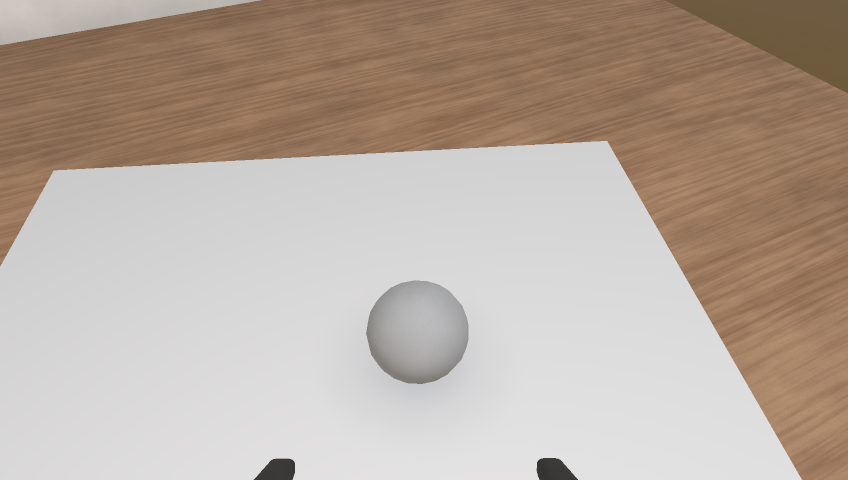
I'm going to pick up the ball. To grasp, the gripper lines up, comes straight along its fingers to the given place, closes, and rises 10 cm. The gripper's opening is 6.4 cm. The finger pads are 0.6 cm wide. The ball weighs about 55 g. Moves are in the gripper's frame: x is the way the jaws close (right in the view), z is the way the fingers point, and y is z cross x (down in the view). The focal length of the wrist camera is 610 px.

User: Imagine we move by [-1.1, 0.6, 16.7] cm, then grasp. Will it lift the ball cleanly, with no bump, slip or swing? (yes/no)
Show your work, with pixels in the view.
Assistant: Open fingertips: [336, 345] and [455, 345]
Their height above the table: 2.7 cm
Way in: a finger hits the ball at [457, 347].
Answer: no
